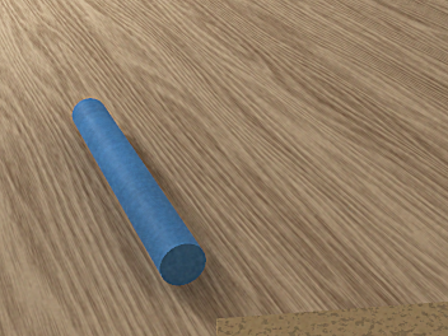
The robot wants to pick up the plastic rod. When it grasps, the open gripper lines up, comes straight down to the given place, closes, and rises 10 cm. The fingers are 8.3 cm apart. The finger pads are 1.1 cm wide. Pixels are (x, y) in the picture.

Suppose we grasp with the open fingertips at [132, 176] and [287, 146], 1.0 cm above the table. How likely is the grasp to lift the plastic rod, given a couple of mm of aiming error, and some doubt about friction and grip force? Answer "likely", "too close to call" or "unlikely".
unlikely
